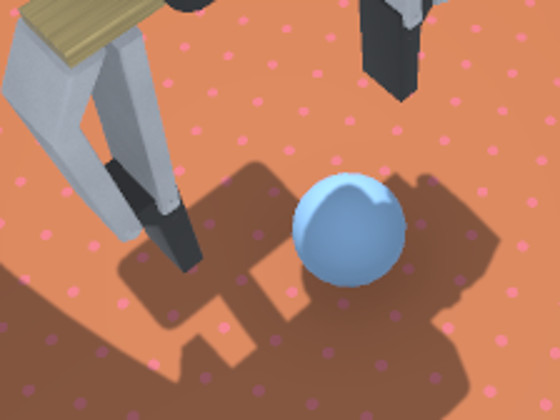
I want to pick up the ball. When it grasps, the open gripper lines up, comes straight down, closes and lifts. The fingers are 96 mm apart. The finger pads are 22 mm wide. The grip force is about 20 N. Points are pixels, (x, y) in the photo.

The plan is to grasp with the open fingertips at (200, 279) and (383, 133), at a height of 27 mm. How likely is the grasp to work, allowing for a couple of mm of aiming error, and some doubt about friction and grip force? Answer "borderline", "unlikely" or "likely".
borderline
